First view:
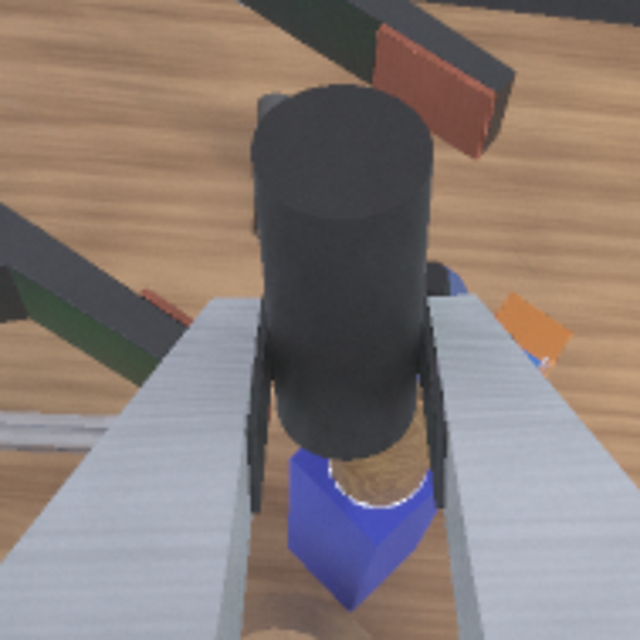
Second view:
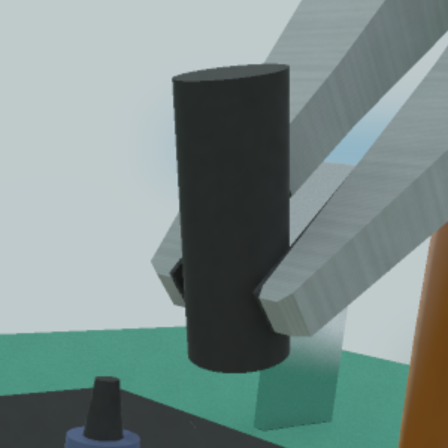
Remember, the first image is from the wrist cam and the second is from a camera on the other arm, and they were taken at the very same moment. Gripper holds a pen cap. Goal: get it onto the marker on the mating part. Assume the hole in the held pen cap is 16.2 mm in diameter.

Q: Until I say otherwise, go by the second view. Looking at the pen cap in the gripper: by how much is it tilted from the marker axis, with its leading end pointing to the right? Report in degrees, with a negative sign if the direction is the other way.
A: 8
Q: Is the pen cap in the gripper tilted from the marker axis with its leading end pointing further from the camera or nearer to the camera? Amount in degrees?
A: further, 13°
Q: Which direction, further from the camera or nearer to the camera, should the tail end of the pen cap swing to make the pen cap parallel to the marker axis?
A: further
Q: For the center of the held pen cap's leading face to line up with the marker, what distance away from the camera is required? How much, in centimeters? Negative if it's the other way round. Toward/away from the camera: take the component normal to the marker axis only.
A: -0.6
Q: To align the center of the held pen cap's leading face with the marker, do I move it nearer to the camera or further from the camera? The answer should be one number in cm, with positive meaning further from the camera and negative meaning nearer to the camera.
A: -0.6
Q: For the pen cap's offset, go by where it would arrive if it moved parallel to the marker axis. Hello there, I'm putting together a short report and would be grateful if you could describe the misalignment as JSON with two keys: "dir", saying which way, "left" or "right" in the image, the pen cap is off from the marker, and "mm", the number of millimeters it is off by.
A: {"dir": "right", "mm": 24}
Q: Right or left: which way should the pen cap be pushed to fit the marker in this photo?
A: It should be pushed to the left.
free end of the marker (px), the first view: (433, 275)
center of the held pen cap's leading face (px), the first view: (346, 400)
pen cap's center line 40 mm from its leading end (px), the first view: (343, 209)
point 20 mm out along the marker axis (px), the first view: (450, 218)
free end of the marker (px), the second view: (107, 378)
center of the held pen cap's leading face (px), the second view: (238, 353)
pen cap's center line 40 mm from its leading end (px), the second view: (231, 133)
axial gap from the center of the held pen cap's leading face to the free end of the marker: 0.6 cm
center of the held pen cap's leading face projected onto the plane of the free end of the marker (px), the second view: (235, 383)
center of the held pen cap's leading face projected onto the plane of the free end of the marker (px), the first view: (344, 412)
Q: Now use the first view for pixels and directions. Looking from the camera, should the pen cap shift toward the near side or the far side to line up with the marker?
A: Far side
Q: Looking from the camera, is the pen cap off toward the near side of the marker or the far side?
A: Near side
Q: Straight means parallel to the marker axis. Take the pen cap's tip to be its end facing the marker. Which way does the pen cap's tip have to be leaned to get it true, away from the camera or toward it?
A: Away
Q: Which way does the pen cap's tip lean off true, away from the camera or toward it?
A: Toward
